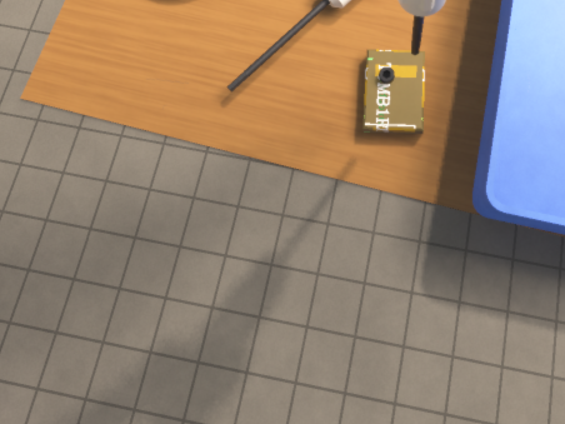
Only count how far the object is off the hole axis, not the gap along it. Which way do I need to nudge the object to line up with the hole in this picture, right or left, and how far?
Left, 11.3 mm
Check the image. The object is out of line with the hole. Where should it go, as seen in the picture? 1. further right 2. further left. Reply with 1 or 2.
2
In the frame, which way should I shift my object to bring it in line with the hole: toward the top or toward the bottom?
top
